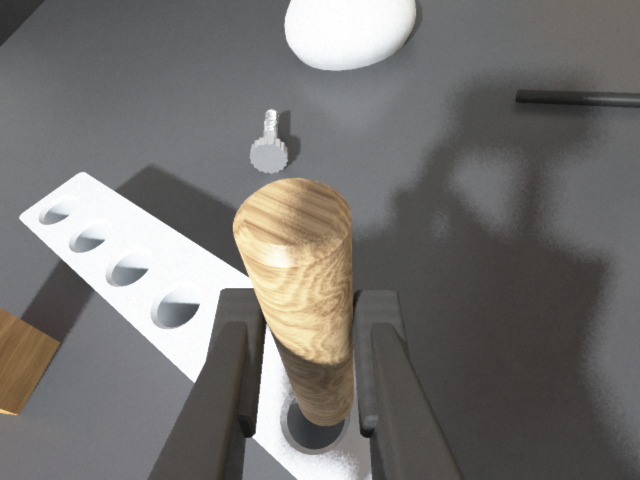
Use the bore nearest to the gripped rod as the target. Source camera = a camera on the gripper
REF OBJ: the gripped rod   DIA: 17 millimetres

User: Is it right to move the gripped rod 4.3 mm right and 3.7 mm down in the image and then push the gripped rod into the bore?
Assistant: No. That move goes the wrong way. Swing the gripped rod's top 6° left, pivoting on its tip. Shift the gripped rod 4.3 mm left and 3.7 mm down in the image. Then slide it straight in.
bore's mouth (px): (314, 414)
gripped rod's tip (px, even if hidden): (326, 397)
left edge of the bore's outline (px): (285, 416)
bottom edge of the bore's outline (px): (314, 448)
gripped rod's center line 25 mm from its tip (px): (320, 367)
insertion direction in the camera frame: [0.18, 0.62, 0.77]
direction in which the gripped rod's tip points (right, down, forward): [0.07, 0.63, 0.77]
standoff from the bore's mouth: 3.6 mm
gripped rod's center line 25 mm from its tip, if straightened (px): (310, 368)
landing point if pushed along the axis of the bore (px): (328, 401)
